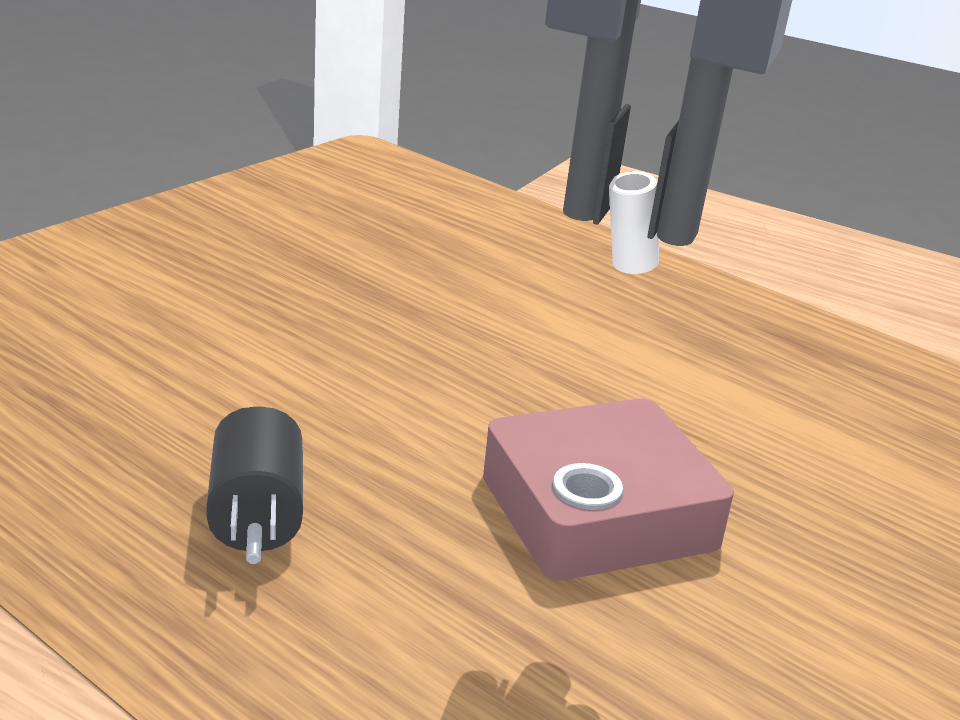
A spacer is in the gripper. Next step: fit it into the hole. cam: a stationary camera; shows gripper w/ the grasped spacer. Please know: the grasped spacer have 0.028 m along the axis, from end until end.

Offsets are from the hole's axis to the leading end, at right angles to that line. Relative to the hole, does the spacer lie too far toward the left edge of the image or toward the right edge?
It lies too far toward the right edge.
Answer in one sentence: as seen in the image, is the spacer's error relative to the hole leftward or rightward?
Its error is rightward.
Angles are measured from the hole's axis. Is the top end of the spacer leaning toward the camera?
Yes
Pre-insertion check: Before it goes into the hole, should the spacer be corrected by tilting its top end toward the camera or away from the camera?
Its top end should be tilted 7.4° away from the camera.
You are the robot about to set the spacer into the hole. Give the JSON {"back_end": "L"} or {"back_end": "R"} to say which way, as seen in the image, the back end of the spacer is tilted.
{"back_end": "L"}
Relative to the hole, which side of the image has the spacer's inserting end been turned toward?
Right
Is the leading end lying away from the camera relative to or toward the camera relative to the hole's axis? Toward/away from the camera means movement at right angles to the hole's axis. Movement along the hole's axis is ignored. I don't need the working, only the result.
away
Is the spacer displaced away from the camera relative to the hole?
Yes
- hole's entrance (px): (588, 483)
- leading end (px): (635, 261)
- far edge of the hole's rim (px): (590, 470)
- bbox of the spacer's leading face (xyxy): [612, 249, 659, 273]
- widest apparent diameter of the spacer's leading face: 46 px
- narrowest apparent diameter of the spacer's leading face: 24 px
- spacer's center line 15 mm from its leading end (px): (634, 220)
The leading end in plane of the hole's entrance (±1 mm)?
no
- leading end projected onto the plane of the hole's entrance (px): (600, 481)
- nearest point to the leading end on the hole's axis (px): (622, 262)
